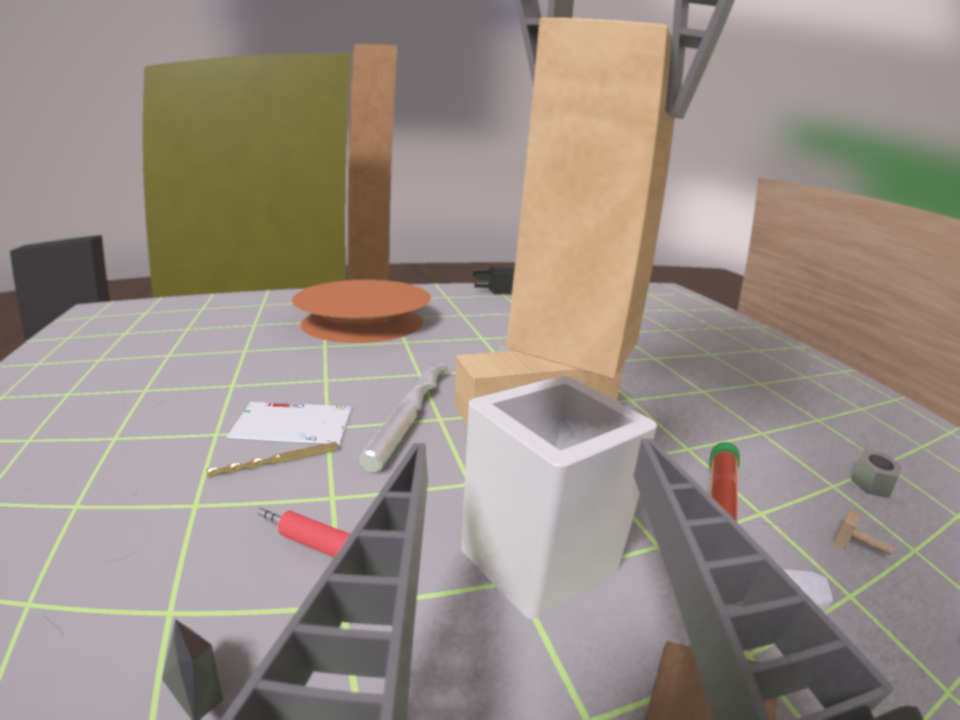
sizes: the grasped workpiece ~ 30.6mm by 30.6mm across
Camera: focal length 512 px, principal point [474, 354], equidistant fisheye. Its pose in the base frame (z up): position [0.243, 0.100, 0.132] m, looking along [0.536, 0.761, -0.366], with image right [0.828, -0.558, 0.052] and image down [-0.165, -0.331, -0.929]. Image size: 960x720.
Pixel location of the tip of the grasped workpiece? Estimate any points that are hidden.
[575, 346]
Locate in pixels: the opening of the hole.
[563, 412]
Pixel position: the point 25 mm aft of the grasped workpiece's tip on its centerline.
[589, 261]
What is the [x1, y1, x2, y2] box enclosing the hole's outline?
[491, 383, 635, 451]
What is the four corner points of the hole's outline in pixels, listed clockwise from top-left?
[491, 403], [565, 383], [635, 421], [560, 451]
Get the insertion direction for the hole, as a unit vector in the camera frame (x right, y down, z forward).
[-0.05, 0.93, 0.37]
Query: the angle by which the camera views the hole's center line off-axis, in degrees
63
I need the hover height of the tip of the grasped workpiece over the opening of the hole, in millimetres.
21.4
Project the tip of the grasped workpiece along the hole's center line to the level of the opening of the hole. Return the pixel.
[566, 411]
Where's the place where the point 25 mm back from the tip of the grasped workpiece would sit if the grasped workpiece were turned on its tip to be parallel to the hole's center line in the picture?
[586, 260]
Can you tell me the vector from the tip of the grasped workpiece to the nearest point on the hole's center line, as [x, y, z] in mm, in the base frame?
[-1.4, 0.0, 0.0]
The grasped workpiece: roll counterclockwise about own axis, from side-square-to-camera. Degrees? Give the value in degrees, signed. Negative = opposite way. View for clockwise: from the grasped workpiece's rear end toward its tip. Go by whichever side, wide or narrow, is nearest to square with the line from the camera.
-14
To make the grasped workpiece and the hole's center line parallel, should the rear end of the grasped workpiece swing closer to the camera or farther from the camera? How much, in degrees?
2° farther
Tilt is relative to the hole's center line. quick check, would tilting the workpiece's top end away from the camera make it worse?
no
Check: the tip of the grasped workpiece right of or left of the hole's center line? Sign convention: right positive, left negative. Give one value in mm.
+1.0
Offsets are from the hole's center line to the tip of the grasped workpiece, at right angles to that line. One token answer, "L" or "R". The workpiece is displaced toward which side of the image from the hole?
R
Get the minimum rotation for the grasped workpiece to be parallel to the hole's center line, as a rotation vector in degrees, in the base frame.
[-3, 0, 0]
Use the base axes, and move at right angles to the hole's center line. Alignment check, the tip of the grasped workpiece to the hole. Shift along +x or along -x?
-x
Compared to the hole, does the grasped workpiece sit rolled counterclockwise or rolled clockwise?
counterclockwise
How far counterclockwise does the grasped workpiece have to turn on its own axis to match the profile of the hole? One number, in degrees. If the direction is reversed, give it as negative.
-28
